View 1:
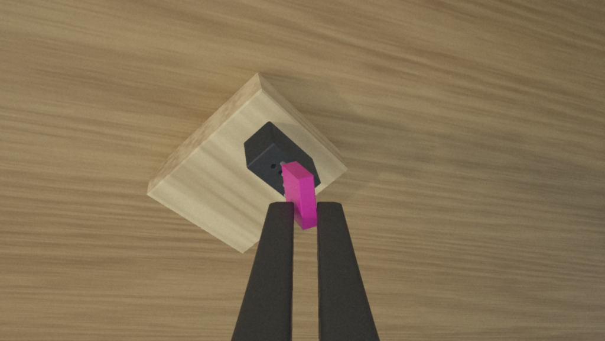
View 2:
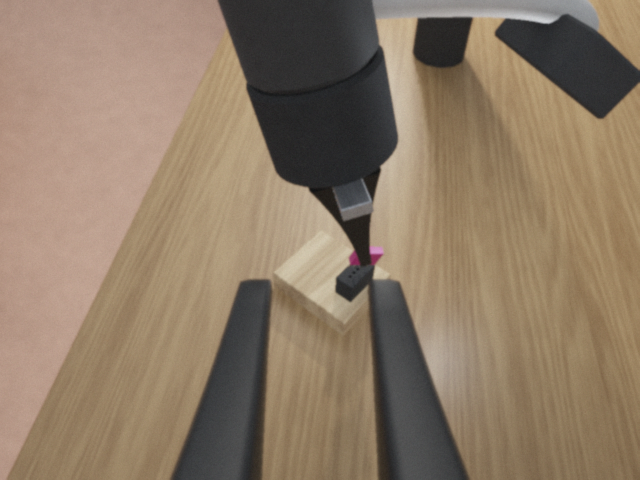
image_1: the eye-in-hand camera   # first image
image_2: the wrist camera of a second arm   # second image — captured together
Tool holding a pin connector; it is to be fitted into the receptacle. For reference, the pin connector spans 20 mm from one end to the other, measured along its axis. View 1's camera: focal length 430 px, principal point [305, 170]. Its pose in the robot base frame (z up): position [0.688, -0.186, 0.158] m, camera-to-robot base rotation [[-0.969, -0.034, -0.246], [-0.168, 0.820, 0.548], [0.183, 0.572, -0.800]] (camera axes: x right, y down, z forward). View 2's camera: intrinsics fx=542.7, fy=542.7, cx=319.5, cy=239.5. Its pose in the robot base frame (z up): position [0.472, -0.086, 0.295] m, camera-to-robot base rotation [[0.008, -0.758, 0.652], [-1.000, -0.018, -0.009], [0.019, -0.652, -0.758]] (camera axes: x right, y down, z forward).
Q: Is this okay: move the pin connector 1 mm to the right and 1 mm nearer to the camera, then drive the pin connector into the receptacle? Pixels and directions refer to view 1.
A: Not yet. That move goes the wrong way. Swing the pin connector's tail end 14° to the left and 13° further from the camera, pivoting on its tip. Twist it 40° anticlockwise, as seen from its tail end. Shift the pin connector 1 mm to the right and 1 mm further from the camera. Then slide it straight in.
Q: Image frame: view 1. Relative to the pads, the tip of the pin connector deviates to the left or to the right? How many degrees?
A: left, 22°
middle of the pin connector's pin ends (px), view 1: [284, 179]
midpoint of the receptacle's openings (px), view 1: [285, 175]
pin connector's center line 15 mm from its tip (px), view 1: [302, 197]
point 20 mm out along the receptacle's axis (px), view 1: [295, 218]
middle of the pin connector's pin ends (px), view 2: [357, 266]
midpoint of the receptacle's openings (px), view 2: [355, 270]
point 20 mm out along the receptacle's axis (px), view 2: [358, 248]
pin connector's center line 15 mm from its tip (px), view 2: [367, 254]
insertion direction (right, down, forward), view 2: [-0.02, 0.65, 0.76]
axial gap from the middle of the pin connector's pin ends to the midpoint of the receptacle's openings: 3 mm
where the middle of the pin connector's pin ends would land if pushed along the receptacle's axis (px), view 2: [356, 269]
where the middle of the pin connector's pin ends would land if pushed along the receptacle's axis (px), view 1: [283, 174]
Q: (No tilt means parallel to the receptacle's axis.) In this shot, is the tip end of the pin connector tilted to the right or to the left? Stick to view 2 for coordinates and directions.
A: It's tilted to the left.
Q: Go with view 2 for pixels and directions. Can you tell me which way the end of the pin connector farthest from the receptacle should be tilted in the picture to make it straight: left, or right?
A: Left
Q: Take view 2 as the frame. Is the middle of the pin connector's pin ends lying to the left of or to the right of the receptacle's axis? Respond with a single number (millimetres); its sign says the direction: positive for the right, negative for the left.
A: 1
